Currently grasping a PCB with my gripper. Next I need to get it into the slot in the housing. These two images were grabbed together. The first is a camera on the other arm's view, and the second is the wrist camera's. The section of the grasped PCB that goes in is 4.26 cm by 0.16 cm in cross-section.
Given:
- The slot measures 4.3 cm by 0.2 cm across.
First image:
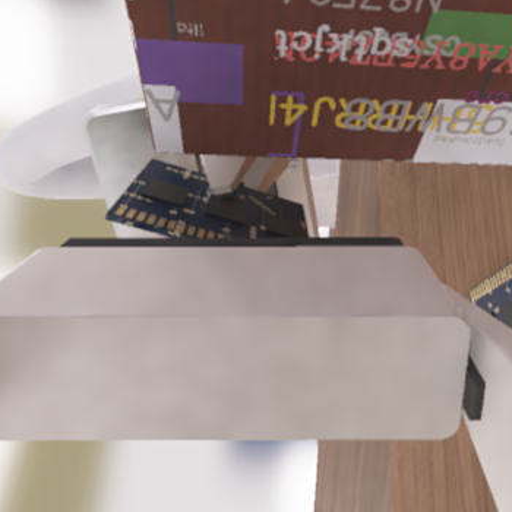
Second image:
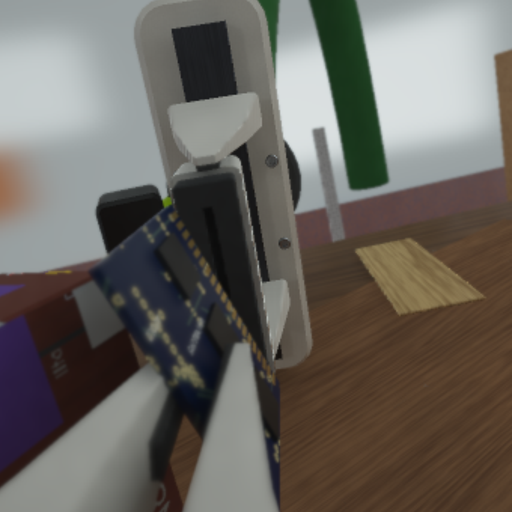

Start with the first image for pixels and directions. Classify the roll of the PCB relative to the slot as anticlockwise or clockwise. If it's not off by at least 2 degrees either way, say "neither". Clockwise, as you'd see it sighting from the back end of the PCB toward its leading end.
anticlockwise
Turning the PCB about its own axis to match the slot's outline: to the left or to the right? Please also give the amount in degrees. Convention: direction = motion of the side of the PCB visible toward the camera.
left, 20 degrees
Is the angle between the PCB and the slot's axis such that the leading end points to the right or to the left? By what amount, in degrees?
right, 5 degrees
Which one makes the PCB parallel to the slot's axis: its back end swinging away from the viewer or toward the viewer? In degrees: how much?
away, 3 degrees
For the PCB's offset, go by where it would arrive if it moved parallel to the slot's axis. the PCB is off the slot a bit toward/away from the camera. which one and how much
away, 3.1 mm
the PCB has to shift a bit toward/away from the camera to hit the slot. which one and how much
toward, 3.1 mm
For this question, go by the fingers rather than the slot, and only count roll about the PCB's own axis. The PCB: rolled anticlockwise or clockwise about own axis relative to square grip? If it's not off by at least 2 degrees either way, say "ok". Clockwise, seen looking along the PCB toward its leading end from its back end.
anticlockwise
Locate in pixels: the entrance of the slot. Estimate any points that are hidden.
(235, 273)
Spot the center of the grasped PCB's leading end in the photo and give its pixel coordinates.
(214, 246)
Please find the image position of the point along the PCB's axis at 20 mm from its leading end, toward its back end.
(224, 204)
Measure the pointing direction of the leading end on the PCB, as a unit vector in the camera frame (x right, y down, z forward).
[0.06, 0.32, -0.95]
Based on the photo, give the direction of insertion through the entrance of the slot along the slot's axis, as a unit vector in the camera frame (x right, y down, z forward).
[0.00, 0.24, -0.97]
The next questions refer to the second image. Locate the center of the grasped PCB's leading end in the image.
(225, 299)
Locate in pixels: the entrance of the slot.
(225, 298)
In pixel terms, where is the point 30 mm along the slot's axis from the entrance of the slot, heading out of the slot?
(221, 381)
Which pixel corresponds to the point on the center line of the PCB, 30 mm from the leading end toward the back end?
(196, 396)
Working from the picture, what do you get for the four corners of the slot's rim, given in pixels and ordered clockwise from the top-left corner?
(203, 209), (212, 207), (246, 375), (238, 377)
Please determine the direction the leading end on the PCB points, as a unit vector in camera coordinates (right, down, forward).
[0.02, -0.25, 0.97]
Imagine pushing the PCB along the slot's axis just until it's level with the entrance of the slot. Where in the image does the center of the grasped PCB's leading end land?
(226, 273)
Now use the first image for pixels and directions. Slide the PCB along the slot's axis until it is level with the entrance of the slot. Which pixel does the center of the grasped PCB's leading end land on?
(200, 280)
